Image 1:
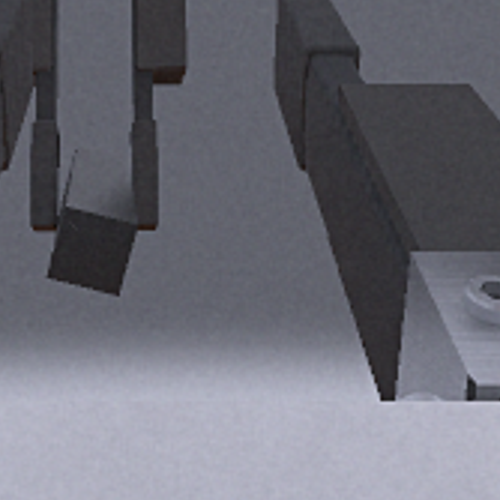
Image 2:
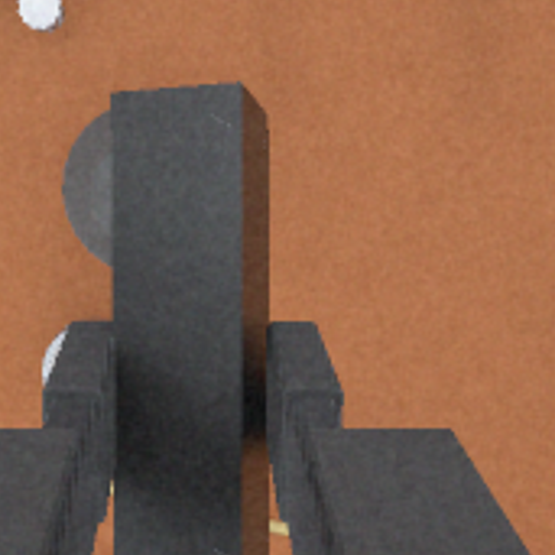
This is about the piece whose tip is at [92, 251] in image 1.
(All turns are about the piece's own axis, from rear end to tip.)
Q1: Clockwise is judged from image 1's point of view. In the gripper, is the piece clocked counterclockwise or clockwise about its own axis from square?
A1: Clockwise
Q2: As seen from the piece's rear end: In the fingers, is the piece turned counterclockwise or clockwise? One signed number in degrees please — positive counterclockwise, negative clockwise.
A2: +16
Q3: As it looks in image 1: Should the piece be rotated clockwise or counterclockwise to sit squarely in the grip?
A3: Counterclockwise
